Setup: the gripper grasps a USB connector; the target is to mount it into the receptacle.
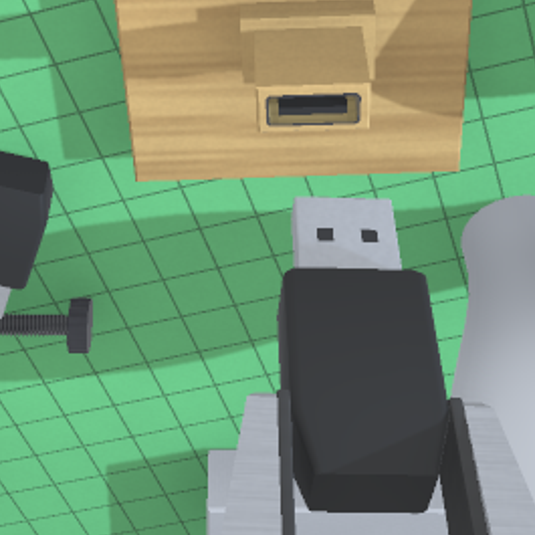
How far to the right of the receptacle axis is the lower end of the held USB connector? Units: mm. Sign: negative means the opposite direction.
+2.3

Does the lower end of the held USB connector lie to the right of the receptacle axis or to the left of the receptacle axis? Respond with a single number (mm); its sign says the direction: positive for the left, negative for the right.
-2.3

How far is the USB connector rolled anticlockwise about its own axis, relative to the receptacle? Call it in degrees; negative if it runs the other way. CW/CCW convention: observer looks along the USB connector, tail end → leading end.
-6

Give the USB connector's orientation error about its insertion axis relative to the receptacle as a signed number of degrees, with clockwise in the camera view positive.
6°

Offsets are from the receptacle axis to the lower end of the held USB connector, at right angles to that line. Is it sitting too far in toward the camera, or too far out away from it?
Too far in toward the camera

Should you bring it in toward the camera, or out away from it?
Out away from it

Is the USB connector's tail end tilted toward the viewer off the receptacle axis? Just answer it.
No

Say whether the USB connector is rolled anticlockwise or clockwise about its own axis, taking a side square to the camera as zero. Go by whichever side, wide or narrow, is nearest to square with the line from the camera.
Clockwise
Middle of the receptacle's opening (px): x=313, y=109
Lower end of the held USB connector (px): x=340, y=208
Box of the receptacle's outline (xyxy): [268, 95, 358, 124]
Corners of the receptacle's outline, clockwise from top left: x=268, y=97, x=358, y=95, x=357, y=121, x=269, y=124
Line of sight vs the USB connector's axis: 52°
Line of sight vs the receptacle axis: 42°
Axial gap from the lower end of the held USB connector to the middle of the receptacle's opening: 18.9 mm
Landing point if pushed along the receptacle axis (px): x=330, y=104
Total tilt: 6°
